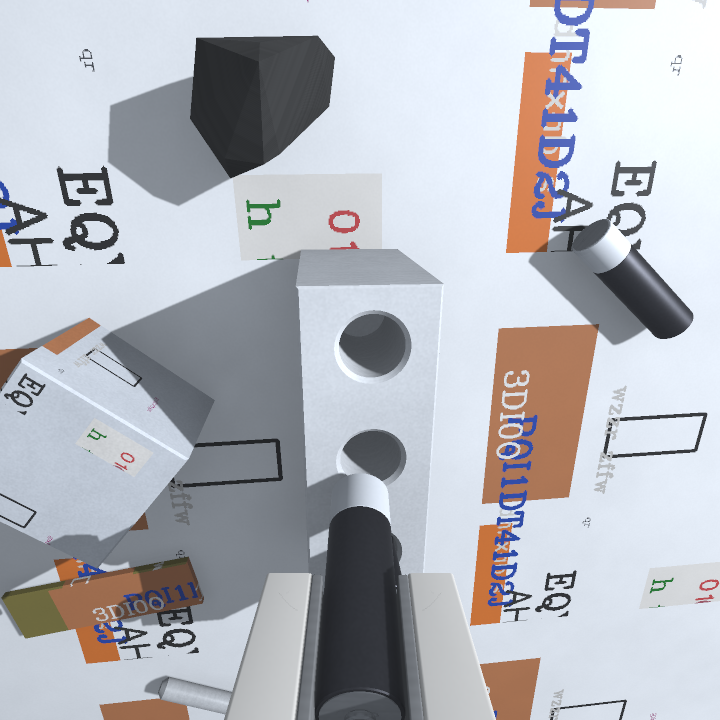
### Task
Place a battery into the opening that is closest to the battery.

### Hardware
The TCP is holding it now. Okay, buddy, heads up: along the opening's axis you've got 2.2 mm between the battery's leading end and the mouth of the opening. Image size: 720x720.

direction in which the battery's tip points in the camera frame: [0.00, -0.43, 0.90]
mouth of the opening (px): (371, 460)
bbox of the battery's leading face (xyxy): [332, 472, 388, 516]
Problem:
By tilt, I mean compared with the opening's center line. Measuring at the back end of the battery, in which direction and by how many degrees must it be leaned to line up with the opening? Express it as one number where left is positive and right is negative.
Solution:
-6°
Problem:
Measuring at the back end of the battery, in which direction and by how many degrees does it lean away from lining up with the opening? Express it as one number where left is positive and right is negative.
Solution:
+6°
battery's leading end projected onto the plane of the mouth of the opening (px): (359, 489)
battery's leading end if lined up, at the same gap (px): (372, 465)
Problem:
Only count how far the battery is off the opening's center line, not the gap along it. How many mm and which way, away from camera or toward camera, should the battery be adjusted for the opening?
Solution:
7.9 mm toward the camera.
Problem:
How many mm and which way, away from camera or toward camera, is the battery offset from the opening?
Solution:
7.9 mm away from the camera.
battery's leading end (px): (360, 494)
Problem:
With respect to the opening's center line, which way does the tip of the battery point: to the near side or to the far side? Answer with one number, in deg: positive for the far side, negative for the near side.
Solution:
-4
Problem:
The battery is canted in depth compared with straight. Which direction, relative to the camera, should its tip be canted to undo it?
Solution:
Away from the camera
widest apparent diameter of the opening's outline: 62 px
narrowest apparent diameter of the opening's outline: 52 px
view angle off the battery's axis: 42°
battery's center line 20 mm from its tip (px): (360, 559)
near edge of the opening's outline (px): (366, 433)
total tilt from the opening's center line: 7°
